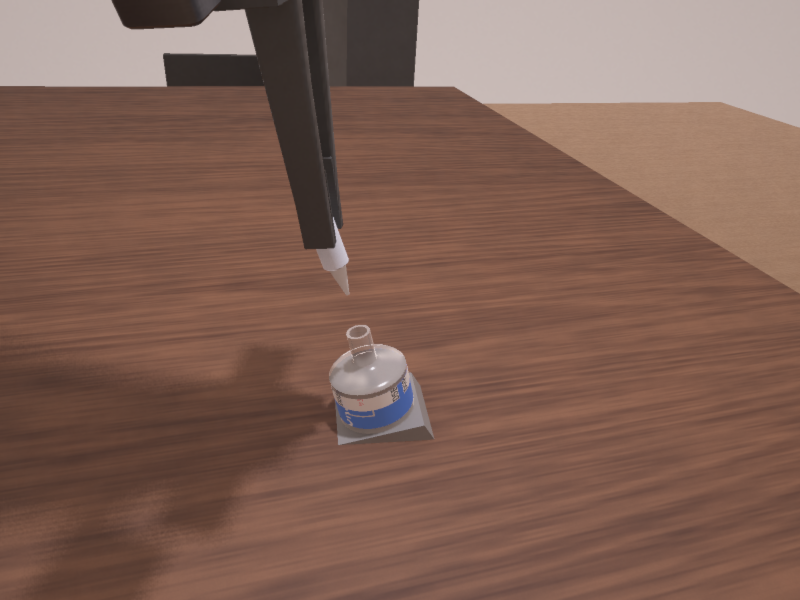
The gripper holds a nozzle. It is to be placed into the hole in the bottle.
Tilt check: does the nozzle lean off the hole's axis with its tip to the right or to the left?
Right

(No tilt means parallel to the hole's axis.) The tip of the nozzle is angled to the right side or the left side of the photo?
It is angled to the right side.

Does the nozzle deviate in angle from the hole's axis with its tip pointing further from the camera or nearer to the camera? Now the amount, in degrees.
Nearer, 2.7 deg

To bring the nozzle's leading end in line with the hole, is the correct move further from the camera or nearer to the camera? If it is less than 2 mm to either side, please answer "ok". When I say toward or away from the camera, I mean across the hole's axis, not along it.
ok

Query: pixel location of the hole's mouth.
(358,331)

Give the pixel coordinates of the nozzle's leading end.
(347,294)

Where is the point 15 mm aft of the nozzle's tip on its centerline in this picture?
(338,270)

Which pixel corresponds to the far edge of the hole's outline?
(356,326)

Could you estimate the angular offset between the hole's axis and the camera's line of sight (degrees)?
56.5 deg

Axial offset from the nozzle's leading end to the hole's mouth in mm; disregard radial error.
25 mm

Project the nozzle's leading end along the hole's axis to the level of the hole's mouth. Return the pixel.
(357,331)

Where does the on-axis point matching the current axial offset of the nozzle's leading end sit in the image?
(348,294)
